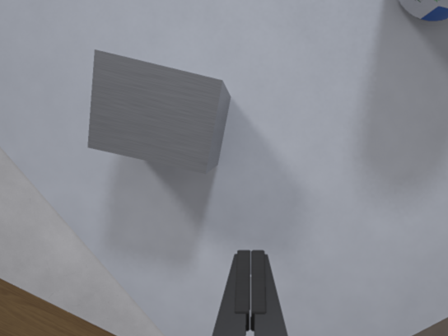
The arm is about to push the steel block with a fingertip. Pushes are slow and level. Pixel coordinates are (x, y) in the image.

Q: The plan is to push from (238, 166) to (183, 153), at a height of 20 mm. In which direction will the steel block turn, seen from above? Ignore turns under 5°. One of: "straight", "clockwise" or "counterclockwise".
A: clockwise
